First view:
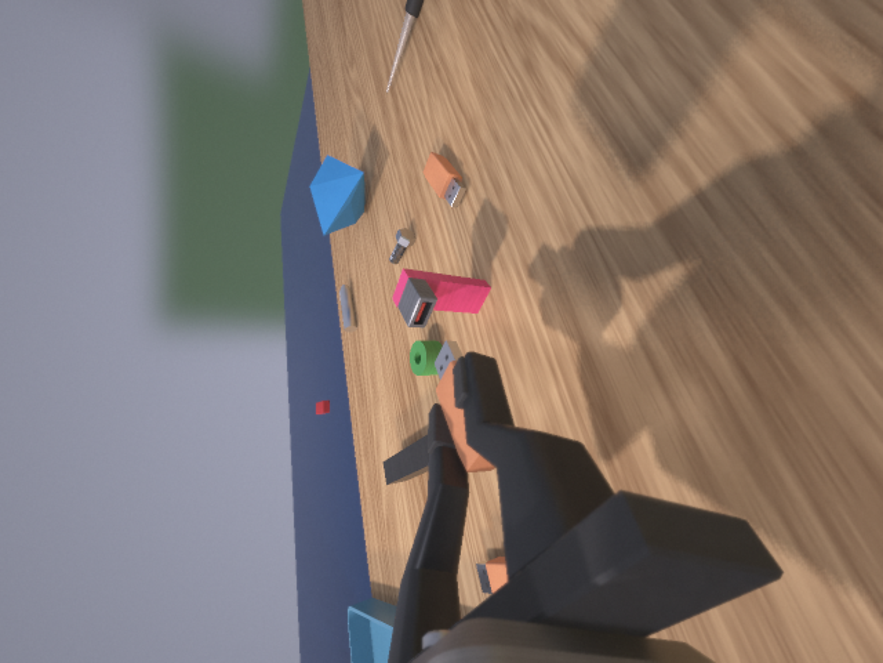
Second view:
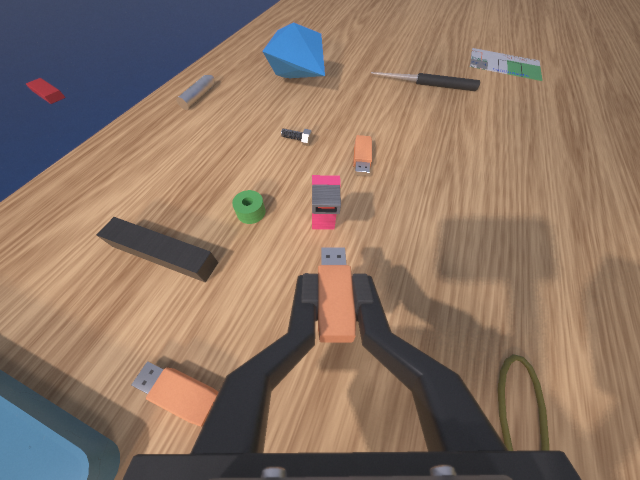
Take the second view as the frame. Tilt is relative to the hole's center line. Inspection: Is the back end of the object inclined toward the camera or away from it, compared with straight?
The back end is inclined 7° toward the camera.
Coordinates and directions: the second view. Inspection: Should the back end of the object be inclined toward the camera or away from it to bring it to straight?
The back end should be inclined 7° away from the camera.
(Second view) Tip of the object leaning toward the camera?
No
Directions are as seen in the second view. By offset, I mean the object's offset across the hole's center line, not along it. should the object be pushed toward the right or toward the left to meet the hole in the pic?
toward the left
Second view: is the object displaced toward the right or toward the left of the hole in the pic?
toward the right
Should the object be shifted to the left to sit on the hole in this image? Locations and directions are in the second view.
Yes
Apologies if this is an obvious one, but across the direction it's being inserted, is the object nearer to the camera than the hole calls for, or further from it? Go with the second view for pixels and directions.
nearer
